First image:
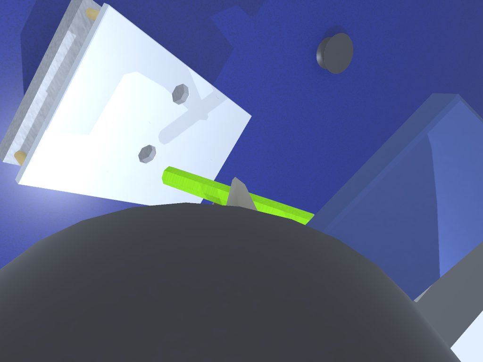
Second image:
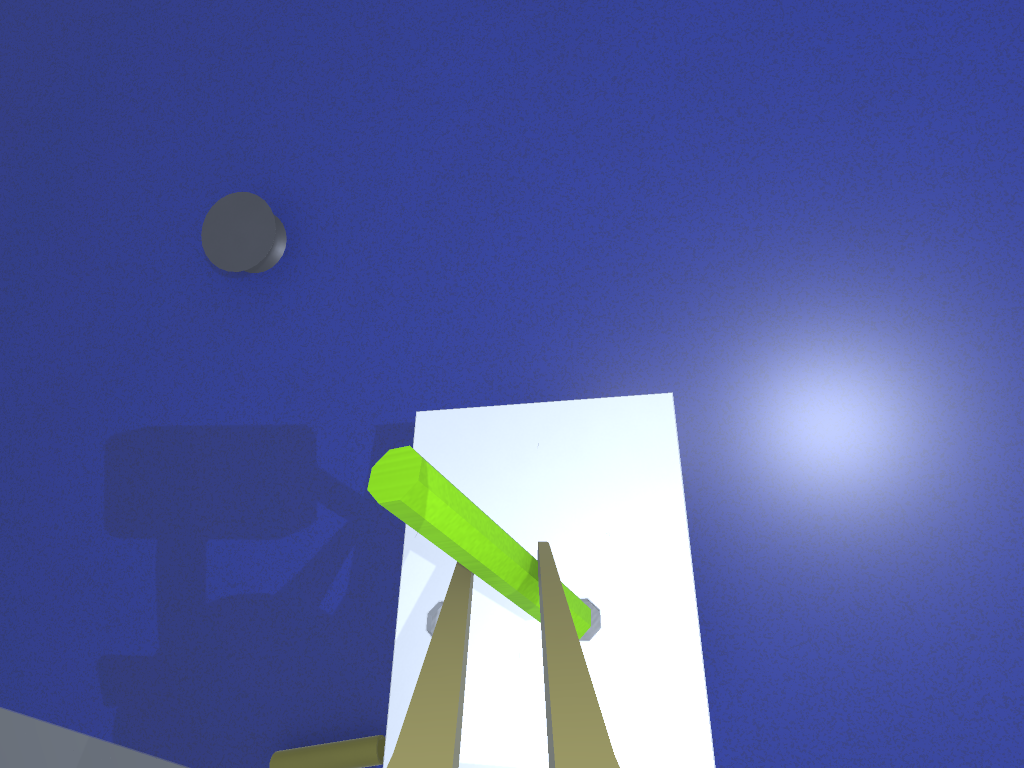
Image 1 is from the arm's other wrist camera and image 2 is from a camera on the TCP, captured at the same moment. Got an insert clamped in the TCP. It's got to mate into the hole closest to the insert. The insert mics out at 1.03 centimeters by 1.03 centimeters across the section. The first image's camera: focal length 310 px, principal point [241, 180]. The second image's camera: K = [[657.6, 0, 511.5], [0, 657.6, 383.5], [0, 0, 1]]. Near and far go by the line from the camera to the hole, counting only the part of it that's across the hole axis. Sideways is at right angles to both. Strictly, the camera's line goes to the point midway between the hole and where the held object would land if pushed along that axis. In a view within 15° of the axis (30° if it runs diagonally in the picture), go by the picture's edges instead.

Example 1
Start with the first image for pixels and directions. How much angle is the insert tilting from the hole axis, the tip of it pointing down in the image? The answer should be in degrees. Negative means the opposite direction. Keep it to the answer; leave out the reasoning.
16.3
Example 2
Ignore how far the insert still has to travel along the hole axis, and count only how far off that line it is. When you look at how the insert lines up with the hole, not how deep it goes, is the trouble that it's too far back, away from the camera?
No
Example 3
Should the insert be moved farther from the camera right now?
Yes
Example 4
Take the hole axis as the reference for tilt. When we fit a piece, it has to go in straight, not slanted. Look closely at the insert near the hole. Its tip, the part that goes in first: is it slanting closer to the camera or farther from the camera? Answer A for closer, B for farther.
A
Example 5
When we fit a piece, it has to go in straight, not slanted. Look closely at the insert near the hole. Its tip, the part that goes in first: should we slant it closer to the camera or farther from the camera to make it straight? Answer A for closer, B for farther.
B
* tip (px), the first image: [168, 175]
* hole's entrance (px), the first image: [147, 154]
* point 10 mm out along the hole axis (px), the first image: [156, 161]
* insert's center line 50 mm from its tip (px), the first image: [246, 202]
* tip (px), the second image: [572, 619]
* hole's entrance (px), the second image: [580, 619]
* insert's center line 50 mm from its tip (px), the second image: [483, 546]
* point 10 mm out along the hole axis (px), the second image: [576, 613]
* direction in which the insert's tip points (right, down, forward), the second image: [0.43, 0.55, 0.71]
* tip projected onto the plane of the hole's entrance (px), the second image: [582, 634]
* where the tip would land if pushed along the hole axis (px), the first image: [141, 153]
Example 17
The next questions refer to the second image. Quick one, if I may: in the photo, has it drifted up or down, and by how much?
Down, 4 mm
